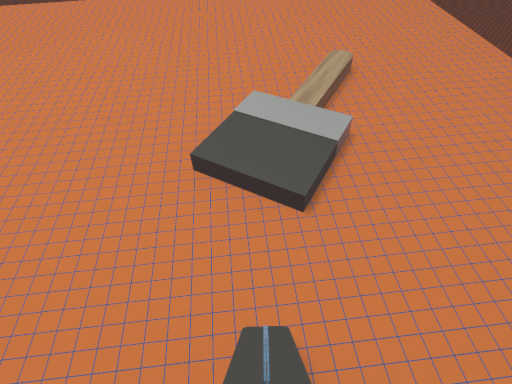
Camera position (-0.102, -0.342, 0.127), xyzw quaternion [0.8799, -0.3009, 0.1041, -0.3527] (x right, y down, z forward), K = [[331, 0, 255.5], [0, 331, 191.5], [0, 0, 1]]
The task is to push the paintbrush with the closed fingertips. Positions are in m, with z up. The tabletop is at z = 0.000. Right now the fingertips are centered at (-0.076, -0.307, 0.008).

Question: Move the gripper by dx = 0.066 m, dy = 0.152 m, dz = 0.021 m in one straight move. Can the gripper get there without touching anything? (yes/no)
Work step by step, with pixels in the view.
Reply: Path of the gripper's tip: (265, 330) to (199, 63)
Height above the table: 0.008 m to 0.029 m
Nothing is in the way.
Answer: yes

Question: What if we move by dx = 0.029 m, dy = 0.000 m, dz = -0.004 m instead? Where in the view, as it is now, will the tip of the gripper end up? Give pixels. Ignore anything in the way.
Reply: (323, 288)

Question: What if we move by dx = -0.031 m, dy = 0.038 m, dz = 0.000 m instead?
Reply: (138, 302)

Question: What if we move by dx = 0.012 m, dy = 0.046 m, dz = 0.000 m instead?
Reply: (221, 231)
